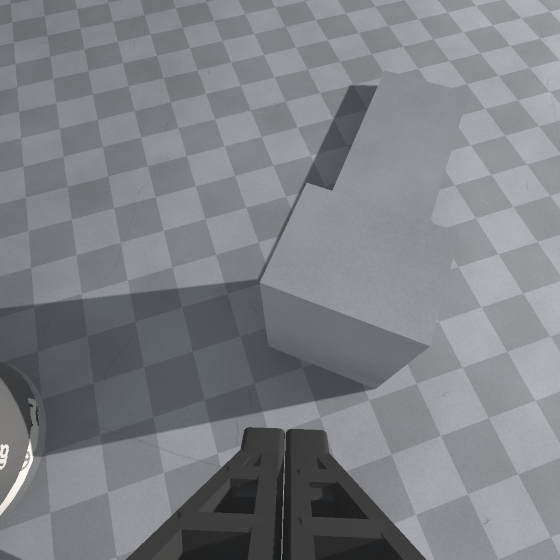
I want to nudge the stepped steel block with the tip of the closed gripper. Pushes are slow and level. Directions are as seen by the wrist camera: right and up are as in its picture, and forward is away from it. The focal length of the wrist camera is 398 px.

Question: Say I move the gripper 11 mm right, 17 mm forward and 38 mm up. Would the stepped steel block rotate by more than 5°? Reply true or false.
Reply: false

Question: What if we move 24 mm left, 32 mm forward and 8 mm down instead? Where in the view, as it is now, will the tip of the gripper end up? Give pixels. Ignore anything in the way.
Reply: [207, 442]

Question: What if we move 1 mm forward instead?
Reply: [284, 463]

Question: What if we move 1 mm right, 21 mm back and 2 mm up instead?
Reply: [293, 507]

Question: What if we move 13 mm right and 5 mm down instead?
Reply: [337, 487]

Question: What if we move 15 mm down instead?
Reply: [284, 530]

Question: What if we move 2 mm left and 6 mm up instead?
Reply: [277, 441]

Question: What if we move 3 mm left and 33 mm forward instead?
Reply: [275, 417]
